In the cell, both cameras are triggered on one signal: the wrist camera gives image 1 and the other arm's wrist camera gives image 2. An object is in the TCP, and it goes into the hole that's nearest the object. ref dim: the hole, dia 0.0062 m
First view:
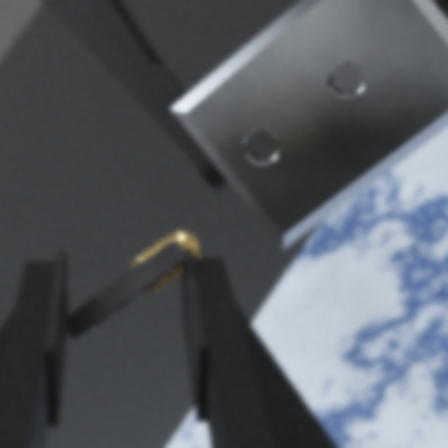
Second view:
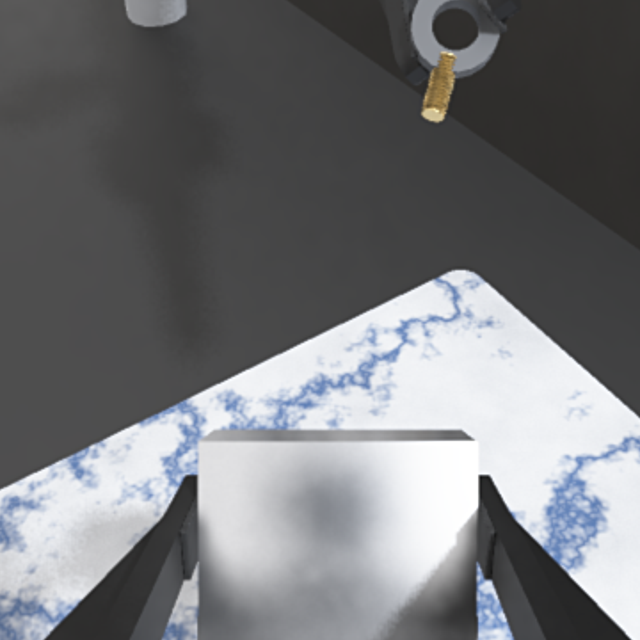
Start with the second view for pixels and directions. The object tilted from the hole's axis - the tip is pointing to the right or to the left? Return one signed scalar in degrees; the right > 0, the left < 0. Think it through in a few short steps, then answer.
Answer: Tip at x=432, y=115
20 mm back along its center line: x=458, y=15
If it were straight, that would be at x=432, y=18
The difference has a component of 26.2 px to the right
At about 5.01 px/mm, that's 26.2 / 5.01 = 5.2 mm
Its back end leans asin(5.2 / 20) = 15° that way, so its tip points to the left
Final answer: -15
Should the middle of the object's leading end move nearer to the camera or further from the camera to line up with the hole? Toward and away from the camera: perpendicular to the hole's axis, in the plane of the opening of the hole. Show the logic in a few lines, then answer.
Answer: Tip at x=432, y=115, hole at x=413, y=436
Gap along the axis ≈ 65.5 mm
Pushed straight in, it lands at x=433, y=437
Its miss has a component of 1.0 px further from the camera
Scale that way ≈ 0.46 px/mm
Offset = 1.0 / 0.46 = 2.2 mm
Final answer: Nearer
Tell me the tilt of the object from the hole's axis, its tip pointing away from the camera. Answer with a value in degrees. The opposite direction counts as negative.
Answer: 4
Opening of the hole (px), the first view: x=261, y=146
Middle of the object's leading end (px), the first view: x=184, y=248
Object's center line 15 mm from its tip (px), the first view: x=133, y=284
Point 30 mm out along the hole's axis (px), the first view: x=238, y=175
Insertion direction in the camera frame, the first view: [0.23, -0.27, 0.94]
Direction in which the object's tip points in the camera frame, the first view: [0.47, -0.33, 0.82]
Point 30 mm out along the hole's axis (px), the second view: x=413, y=287
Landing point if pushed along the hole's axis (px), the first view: x=250, y=167
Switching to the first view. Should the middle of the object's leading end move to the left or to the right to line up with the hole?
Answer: Right
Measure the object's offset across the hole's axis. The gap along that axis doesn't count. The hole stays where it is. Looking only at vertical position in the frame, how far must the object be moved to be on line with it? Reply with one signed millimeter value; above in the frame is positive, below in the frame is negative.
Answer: +4.0 mm
